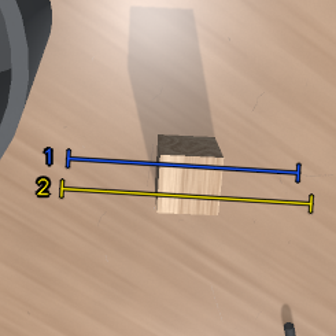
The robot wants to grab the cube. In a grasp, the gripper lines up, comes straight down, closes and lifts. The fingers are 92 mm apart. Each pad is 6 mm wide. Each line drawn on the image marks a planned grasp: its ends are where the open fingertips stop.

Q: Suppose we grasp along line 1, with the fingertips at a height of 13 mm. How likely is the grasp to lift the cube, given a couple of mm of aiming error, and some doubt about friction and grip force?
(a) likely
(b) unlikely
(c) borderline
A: a
